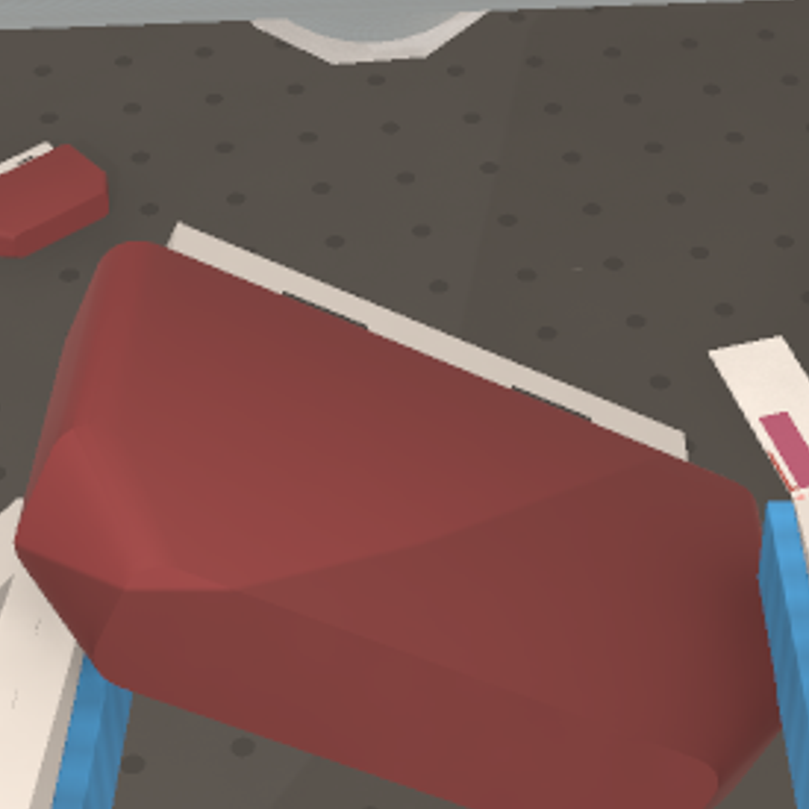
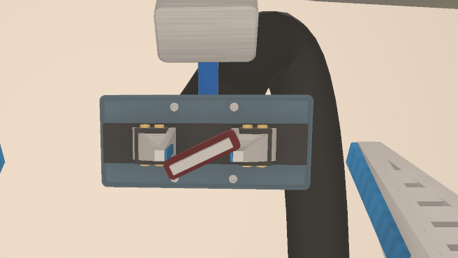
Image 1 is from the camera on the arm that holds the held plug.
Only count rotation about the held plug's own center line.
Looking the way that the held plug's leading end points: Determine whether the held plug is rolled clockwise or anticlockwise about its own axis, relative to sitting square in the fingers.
clockwise
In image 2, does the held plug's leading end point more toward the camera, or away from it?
toward
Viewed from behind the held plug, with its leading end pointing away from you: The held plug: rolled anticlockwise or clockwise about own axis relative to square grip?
clockwise
